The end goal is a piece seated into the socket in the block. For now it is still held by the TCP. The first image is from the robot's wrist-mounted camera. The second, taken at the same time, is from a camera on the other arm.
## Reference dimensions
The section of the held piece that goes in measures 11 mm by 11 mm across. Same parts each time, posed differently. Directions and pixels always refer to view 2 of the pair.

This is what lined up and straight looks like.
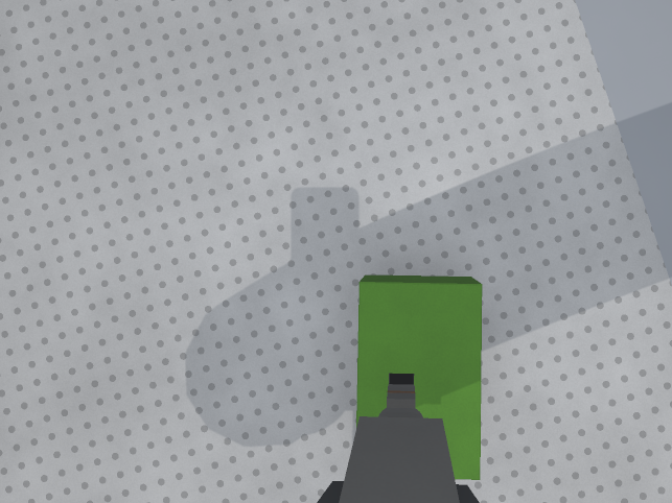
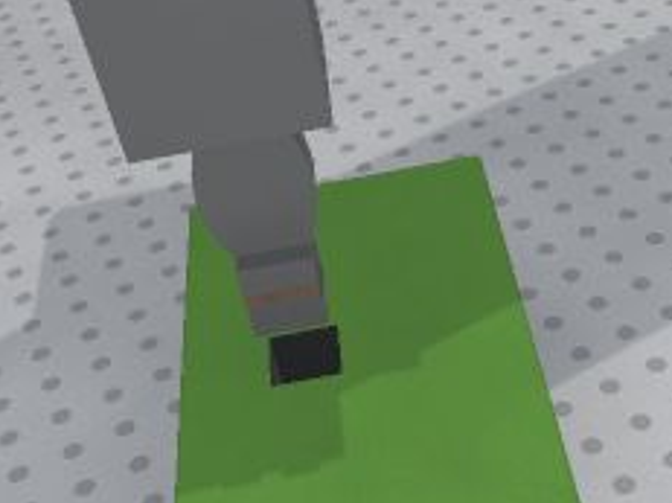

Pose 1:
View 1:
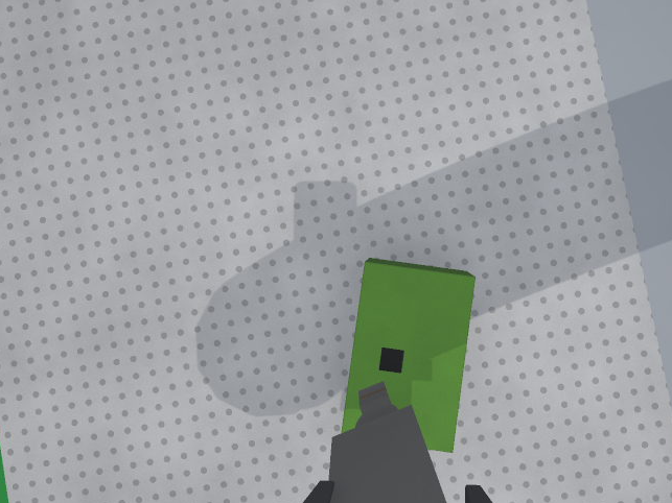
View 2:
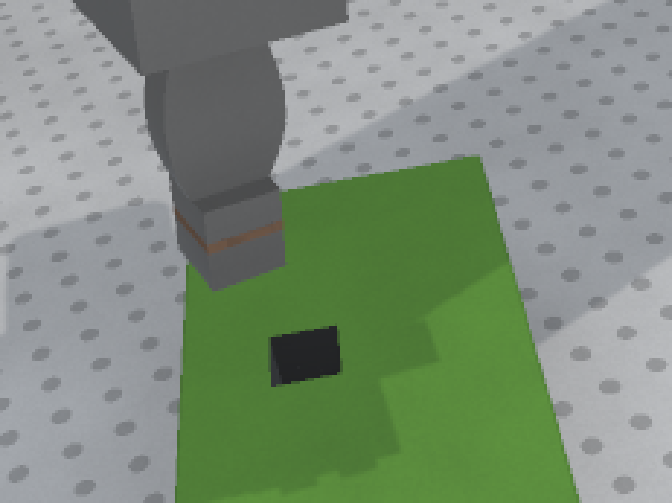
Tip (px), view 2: (232, 259)
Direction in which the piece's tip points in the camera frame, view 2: [-0.03, 0.80, 0.60]

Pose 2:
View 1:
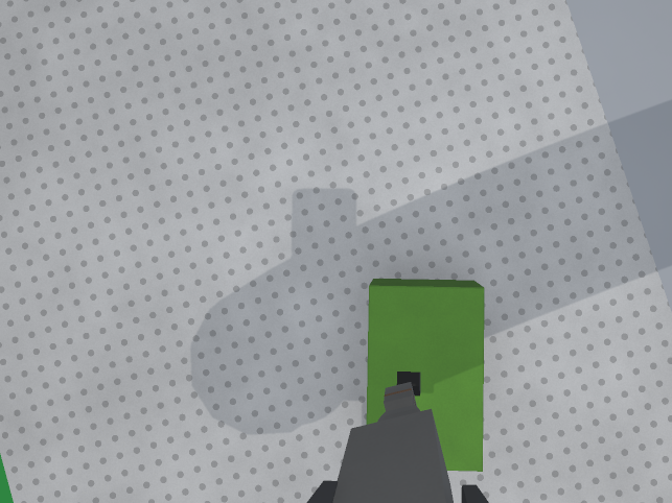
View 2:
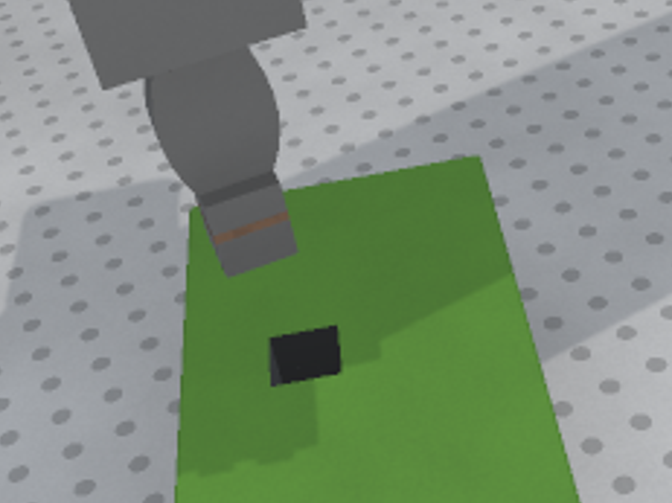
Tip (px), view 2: (253, 246)
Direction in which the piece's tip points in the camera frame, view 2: [0.12, 0.77, 0.63]

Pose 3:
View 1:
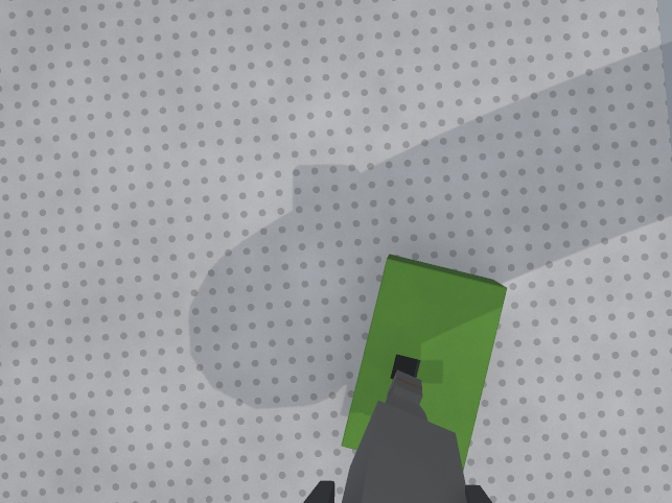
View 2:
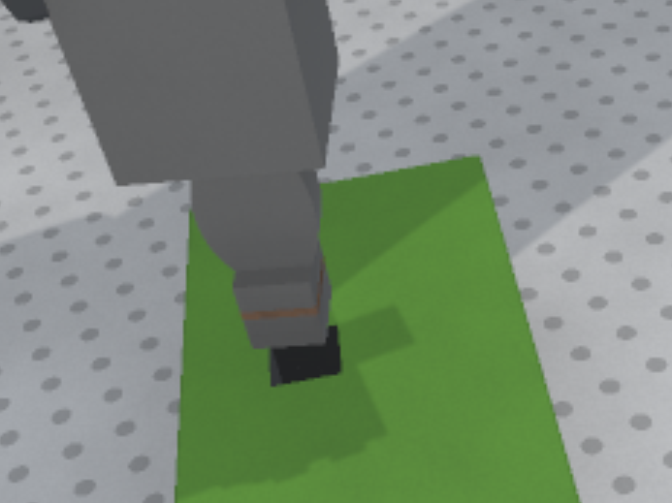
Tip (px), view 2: (293, 320)
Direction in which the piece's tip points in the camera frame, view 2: [0.11, 0.72, 0.68]
